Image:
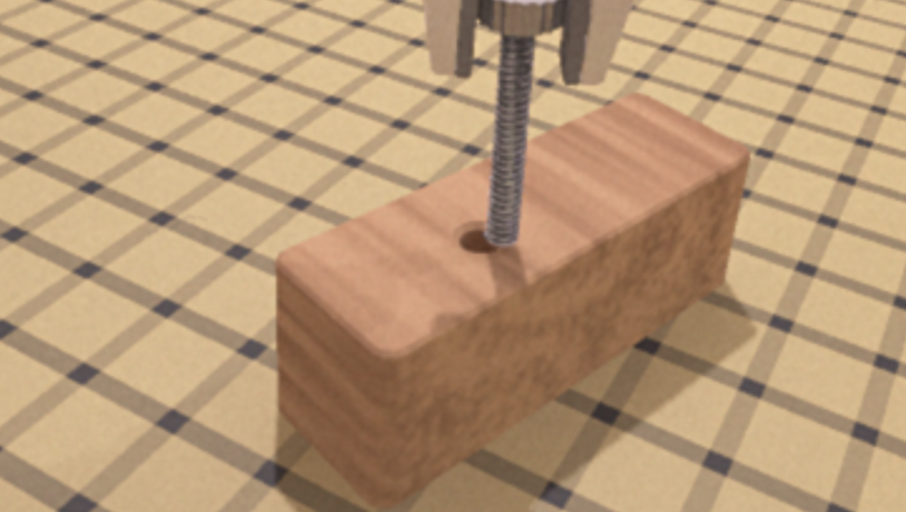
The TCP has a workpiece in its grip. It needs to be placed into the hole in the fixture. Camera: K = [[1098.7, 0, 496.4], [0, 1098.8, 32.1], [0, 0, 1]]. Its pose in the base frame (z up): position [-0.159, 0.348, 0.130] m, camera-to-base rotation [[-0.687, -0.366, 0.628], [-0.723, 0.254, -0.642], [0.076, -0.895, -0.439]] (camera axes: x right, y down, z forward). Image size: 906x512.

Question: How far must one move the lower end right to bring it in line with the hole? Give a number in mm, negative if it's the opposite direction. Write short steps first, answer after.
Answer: Lower end at (502, 238), hole at (479, 236)
Gap along the axis ≈ 1.1 mm
Pushed straight in, it lands at (501, 246)
Its miss has a component of 22.1 px right
Scale that way ≈ 8.53 px/mm
Offset = 22.1 / 8.53 = 2.6 mm
Answer: -2.6
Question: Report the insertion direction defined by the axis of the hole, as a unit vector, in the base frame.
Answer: [0.00, 0.00, -1.00]
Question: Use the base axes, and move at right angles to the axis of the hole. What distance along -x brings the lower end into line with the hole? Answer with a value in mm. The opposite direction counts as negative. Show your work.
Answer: Move right ≈ -2.6 mm, along [-0.72, -0.69, 0.00]
Move farther from the camera ≈ 1.4 mm, along [0.69, -0.72, 0.00]
x: -2.6 × -0.72 + 1.4 × 0.69 = 2.8 mm
Answer: -2.8
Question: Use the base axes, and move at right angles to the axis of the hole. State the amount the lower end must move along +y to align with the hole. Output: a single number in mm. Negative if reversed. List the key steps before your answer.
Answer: Move right ≈ -2.6 mm, along [-0.72, -0.69, 0.00]
Move farther from the camera ≈ 1.4 mm, along [0.69, -0.72, 0.00]
y: -2.6 × -0.69 + 1.4 × -0.72 = 0.8 mm
Answer: +0.8
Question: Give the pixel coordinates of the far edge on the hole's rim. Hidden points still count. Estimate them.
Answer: (481, 224)
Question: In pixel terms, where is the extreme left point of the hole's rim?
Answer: (459, 235)
